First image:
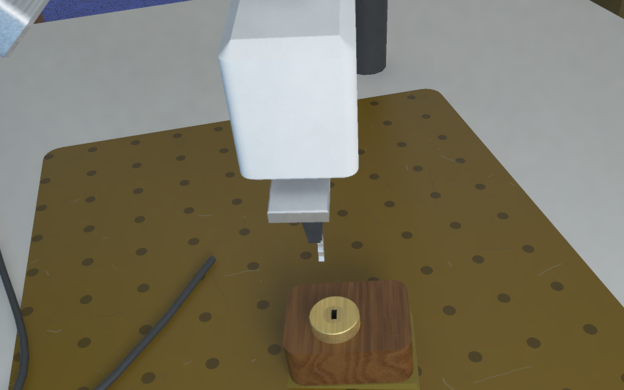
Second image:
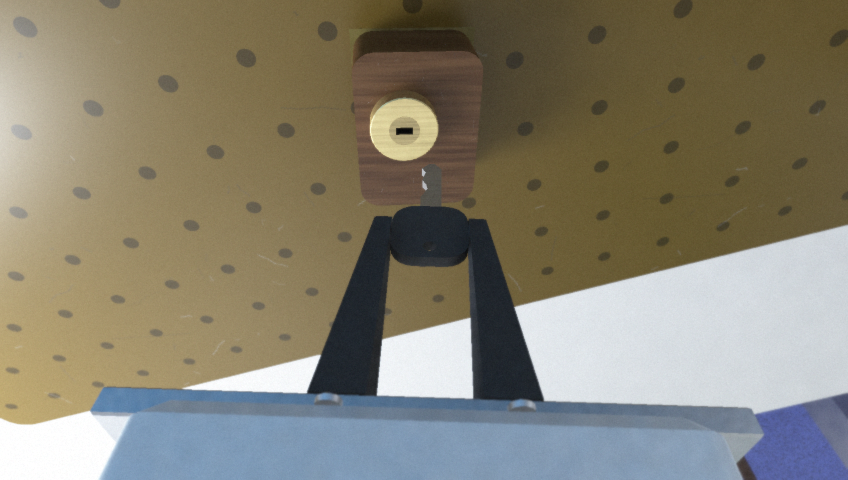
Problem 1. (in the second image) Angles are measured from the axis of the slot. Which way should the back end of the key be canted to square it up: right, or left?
It should be canted right.
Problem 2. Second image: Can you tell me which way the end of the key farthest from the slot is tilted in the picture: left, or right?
Left
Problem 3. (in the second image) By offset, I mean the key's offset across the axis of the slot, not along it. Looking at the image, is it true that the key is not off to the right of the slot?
No
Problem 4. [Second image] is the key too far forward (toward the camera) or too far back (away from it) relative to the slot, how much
too far forward, 2 mm
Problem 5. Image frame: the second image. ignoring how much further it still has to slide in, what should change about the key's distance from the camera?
make it farther
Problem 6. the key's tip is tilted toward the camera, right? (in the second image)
yes
